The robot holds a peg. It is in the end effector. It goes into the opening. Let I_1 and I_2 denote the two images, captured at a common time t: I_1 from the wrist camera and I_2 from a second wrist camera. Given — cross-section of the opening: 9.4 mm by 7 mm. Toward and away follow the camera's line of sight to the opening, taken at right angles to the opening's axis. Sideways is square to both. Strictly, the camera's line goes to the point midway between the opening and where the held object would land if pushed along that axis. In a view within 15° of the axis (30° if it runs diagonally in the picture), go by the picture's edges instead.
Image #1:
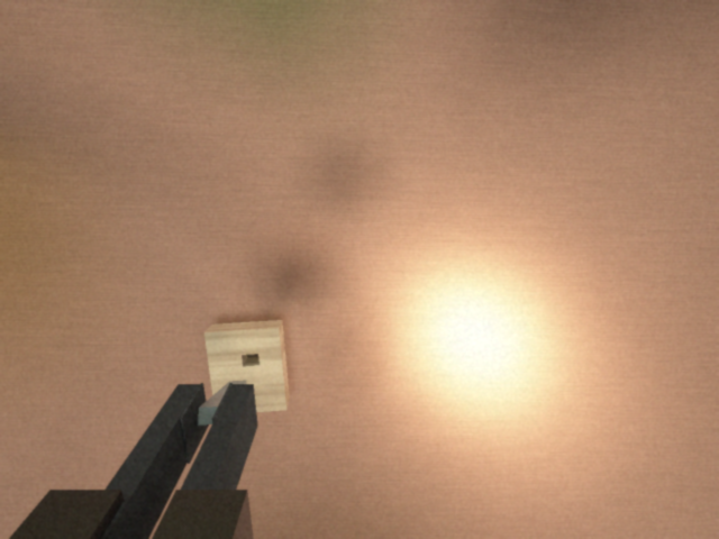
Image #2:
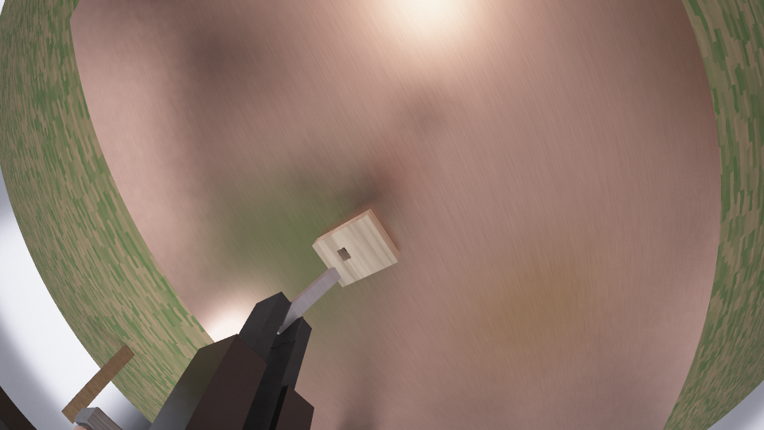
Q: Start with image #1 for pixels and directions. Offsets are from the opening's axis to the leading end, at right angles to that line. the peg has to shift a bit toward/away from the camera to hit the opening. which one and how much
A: toward, 1.1 mm

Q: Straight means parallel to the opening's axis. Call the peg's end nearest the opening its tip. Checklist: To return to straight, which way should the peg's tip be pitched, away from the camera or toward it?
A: The tip should be pitched 20° toward the camera.

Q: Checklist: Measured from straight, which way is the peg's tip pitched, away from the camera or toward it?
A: The tip is pitched 20° away from the camera.

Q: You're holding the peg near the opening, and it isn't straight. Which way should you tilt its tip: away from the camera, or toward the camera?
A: toward
